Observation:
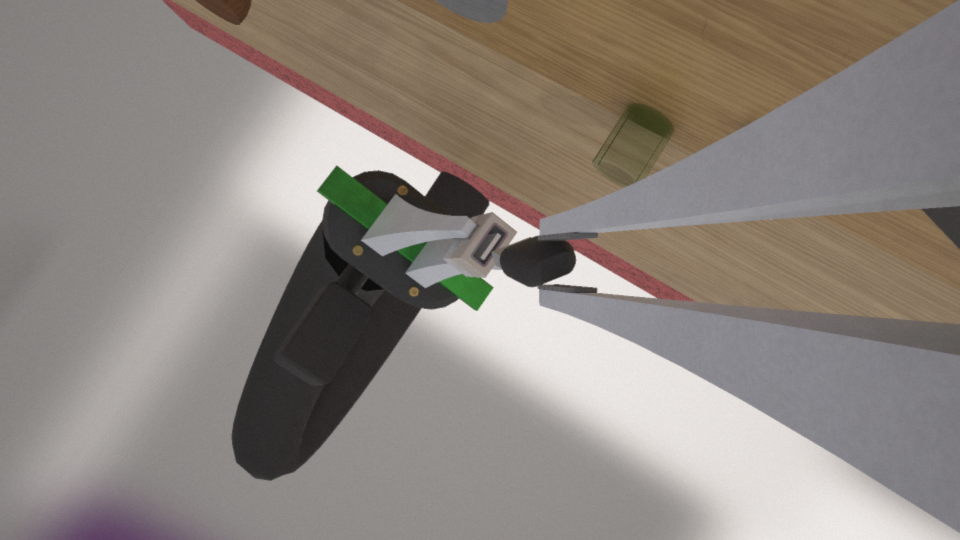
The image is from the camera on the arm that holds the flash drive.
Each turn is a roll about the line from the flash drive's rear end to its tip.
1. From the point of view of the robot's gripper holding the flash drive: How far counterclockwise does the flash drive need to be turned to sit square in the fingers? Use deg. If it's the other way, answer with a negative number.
-21
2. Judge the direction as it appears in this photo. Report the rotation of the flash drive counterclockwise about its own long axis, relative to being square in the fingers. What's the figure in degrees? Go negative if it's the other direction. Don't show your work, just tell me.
21
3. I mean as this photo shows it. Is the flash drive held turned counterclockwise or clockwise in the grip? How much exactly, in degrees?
counterclockwise, 21 deg
